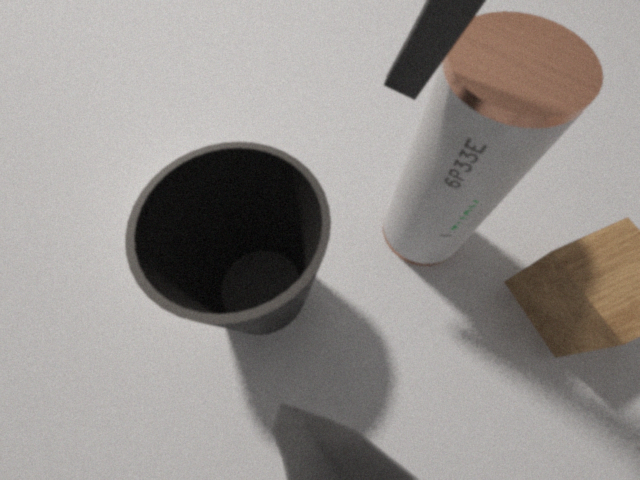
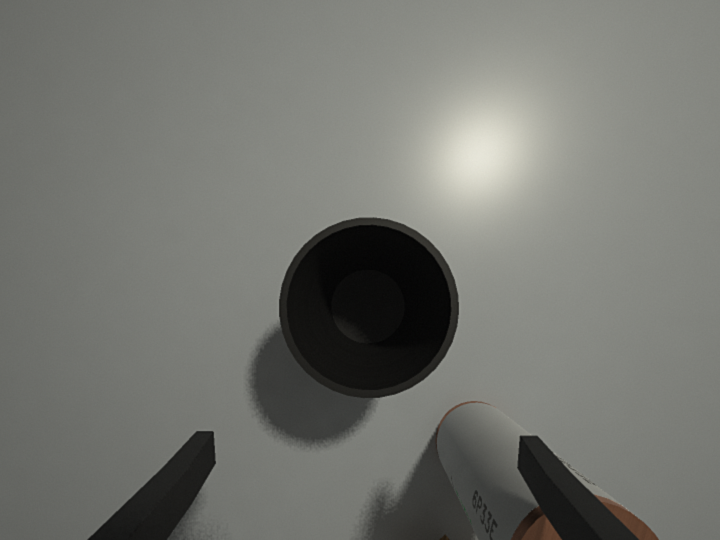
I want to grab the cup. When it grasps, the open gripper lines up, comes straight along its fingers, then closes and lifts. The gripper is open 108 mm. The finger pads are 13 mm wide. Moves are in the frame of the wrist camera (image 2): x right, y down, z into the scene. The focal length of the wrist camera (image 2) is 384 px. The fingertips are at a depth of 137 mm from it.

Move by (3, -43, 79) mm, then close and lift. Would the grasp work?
Yes

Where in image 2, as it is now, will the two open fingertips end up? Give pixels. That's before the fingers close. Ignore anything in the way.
(272, 307) and (464, 308)
